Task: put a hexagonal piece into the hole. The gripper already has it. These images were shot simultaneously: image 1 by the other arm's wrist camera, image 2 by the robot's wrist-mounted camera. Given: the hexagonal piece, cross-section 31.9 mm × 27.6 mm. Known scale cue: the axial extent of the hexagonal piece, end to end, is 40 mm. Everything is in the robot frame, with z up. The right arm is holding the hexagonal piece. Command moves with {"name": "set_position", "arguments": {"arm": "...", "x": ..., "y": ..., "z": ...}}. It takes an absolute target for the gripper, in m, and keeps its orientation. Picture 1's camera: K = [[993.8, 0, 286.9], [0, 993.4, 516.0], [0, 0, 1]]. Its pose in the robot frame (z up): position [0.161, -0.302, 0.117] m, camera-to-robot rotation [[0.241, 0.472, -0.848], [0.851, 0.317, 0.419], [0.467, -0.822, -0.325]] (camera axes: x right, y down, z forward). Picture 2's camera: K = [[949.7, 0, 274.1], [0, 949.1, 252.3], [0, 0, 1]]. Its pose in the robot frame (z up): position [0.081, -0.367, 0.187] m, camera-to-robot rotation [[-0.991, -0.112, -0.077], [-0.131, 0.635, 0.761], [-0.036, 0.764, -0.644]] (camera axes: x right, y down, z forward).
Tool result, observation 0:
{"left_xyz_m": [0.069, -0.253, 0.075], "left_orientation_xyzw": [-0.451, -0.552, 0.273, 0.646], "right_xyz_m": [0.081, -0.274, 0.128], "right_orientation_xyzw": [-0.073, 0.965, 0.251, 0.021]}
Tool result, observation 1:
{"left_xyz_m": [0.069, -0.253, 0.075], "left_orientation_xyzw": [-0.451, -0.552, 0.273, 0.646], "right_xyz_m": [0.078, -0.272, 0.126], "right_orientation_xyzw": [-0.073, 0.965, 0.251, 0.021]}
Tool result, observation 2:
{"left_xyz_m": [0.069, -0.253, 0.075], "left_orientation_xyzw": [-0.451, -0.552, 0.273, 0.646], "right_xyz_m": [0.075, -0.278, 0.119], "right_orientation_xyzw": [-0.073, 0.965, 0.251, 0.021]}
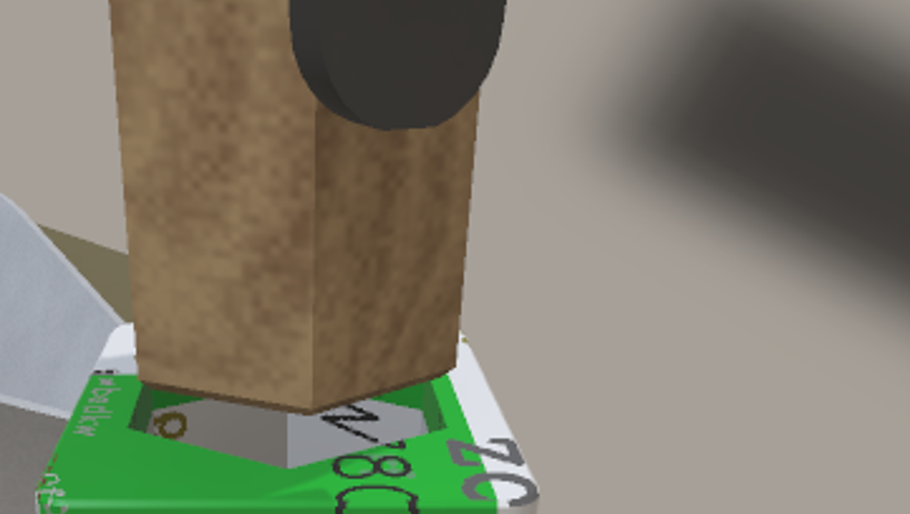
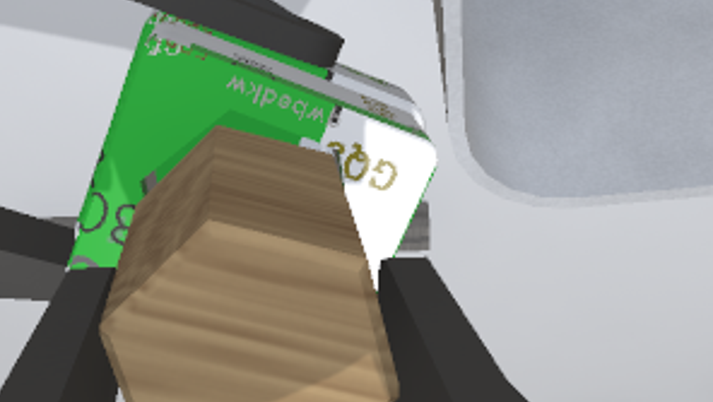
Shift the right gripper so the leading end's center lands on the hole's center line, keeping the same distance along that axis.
{"name": "set_position", "arguments": {"arm": "right", "x": 0.075, "y": -0.278, "z": 0.119}}

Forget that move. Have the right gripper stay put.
{"name": "set_position", "arguments": {"arm": "right", "x": 0.075, "y": -0.278, "z": 0.119}}

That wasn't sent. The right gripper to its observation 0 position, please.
{"name": "set_position", "arguments": {"arm": "right", "x": 0.081, "y": -0.274, "z": 0.128}}

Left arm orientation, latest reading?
[-0.451, -0.552, 0.273, 0.646]
